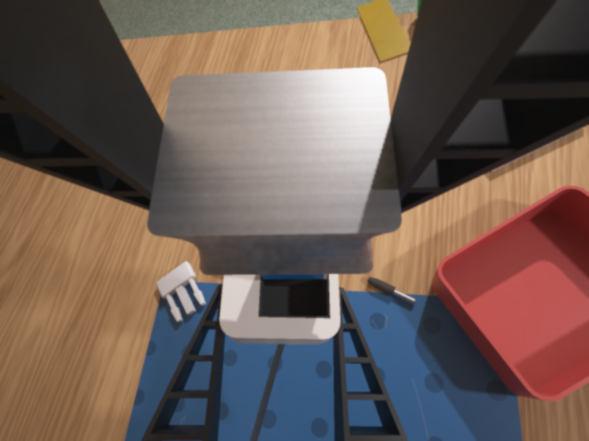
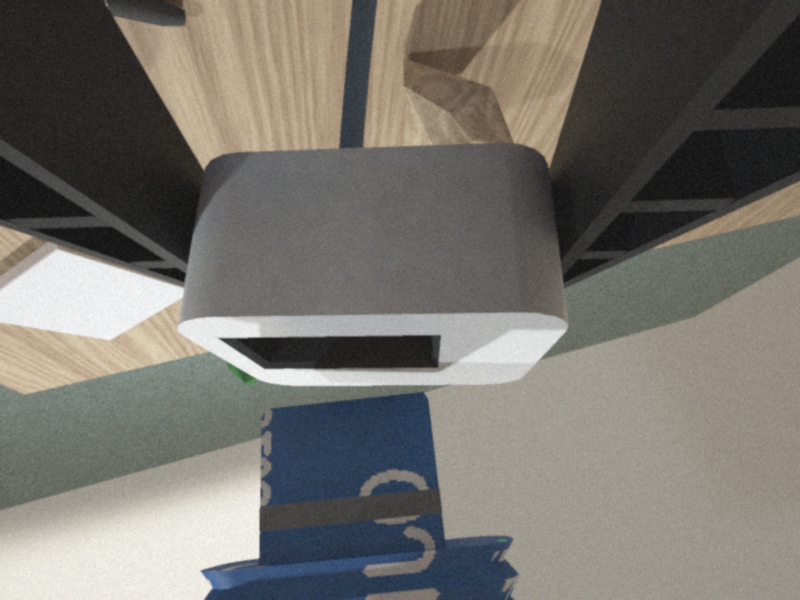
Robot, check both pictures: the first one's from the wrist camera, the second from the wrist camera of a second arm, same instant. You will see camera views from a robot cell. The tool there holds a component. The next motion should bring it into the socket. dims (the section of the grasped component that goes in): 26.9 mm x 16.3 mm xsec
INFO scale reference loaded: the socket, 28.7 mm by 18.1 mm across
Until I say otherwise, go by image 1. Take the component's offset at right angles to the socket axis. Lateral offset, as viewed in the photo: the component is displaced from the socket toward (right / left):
Left
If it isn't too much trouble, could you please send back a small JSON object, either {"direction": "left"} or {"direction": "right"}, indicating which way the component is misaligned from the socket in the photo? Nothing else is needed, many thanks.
{"direction": "left"}
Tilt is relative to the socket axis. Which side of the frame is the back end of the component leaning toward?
Left
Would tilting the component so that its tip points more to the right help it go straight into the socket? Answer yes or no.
no
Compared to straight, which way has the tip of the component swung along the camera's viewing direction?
Away from the camera
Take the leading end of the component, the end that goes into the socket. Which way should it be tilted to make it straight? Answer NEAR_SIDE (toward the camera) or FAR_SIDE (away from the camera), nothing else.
NEAR_SIDE
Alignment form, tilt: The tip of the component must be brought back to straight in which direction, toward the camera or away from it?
The tip must be brought back 4° toward the camera.
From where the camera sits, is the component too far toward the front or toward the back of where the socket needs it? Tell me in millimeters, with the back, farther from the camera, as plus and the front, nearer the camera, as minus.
+12.8 mm
